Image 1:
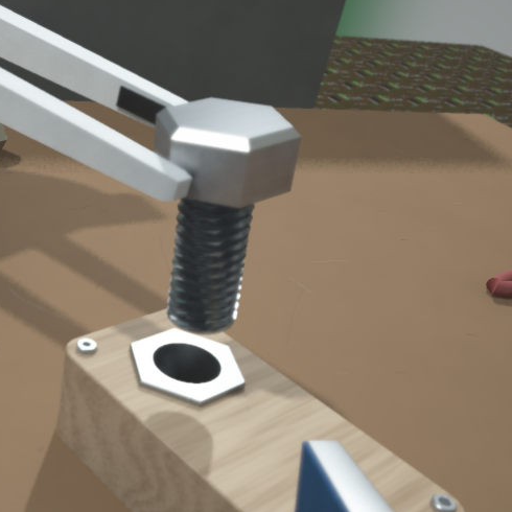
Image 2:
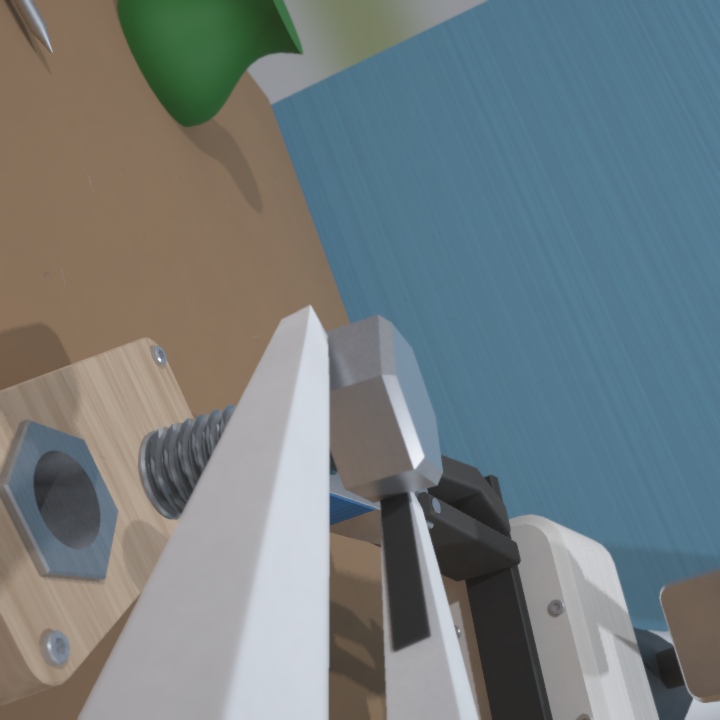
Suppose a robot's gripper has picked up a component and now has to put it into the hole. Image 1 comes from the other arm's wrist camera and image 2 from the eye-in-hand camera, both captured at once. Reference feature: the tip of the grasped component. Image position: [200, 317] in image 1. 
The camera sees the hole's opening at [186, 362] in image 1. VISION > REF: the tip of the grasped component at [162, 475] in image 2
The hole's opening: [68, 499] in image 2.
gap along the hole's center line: 1.57 cm
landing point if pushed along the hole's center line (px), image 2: [83, 507]
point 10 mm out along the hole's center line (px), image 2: [119, 478]
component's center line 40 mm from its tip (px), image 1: [223, 145]
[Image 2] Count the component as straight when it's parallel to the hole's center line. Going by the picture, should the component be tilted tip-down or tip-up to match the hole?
tip-down
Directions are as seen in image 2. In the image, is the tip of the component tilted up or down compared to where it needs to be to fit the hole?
up
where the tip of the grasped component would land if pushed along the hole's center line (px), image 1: [187, 371]
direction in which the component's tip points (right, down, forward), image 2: [-0.93, 0.30, 0.22]
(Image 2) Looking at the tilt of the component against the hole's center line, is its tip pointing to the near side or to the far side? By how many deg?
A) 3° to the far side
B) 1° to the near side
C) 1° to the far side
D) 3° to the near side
A
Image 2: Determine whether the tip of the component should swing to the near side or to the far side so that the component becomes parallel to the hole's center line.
near side
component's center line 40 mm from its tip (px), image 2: [383, 408]
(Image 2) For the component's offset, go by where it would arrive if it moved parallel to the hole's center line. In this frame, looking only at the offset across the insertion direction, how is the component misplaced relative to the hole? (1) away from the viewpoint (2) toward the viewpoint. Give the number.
1
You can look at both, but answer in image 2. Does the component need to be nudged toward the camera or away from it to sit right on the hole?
Toward it
